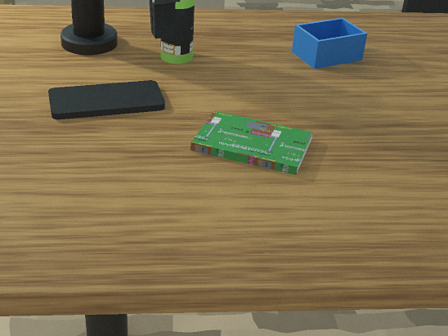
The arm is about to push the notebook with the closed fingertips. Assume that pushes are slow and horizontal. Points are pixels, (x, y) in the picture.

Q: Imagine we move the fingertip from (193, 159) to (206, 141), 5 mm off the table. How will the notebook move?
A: It slides, and turns clockwise by about 20° (seen from above).
